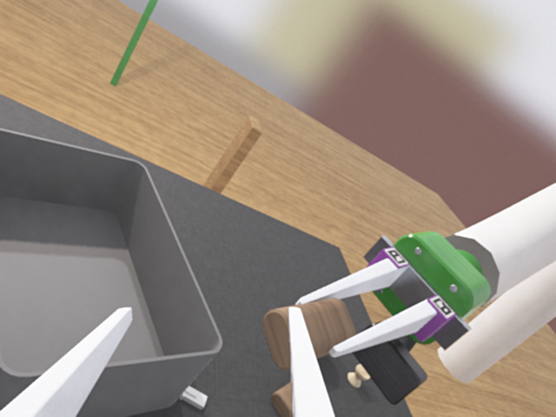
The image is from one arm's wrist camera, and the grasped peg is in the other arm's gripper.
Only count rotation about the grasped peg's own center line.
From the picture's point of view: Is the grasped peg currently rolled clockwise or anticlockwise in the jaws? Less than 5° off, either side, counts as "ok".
Clockwise
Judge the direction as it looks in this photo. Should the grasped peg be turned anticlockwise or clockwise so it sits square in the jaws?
Anticlockwise
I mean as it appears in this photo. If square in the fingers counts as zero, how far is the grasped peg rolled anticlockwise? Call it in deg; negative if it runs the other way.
-19
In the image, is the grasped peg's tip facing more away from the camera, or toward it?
Toward
